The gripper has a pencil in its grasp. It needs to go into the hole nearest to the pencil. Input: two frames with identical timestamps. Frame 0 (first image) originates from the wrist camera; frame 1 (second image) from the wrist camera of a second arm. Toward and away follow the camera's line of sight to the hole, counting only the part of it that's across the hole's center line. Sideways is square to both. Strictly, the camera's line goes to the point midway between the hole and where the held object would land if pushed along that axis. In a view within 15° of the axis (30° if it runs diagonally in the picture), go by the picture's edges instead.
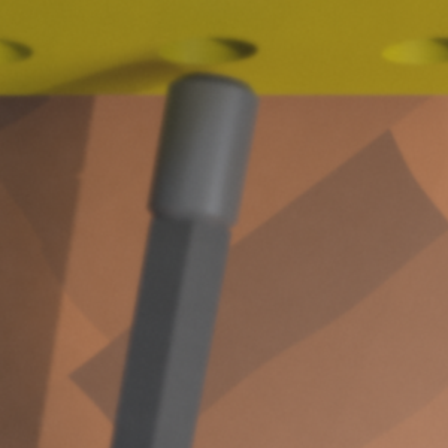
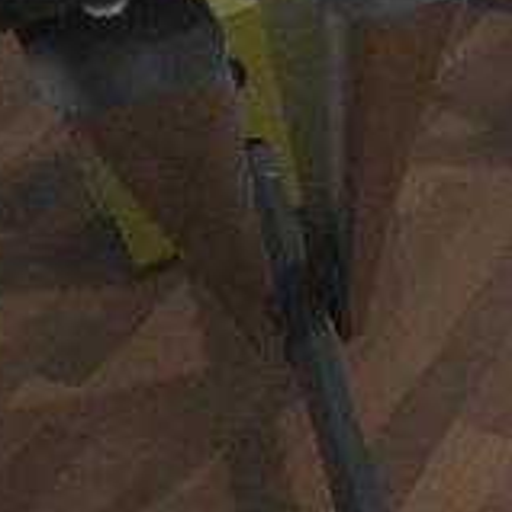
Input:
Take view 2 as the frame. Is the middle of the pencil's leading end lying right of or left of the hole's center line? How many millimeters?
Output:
right, 0.7 mm
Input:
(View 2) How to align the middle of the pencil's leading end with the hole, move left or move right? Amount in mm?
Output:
left, 0.7 mm
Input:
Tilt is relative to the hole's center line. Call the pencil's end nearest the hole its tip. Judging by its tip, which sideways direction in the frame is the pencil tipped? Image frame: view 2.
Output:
Right
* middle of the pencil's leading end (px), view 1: (215, 82)
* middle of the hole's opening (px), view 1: (208, 51)
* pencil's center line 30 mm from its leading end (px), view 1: (156, 410)
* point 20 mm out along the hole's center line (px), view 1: (206, 275)
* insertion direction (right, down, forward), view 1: [0.00, -1.00, -0.07]
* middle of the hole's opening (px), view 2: (251, 155)
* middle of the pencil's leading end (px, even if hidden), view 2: (258, 159)
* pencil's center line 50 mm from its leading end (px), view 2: (298, 295)
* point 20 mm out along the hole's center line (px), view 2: (281, 198)
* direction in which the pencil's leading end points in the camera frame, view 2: [-0.34, -0.58, 0.74]
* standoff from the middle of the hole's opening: 2.8 mm
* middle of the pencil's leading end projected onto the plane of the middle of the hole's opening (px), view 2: (254, 153)
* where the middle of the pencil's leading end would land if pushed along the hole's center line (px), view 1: (216, 50)
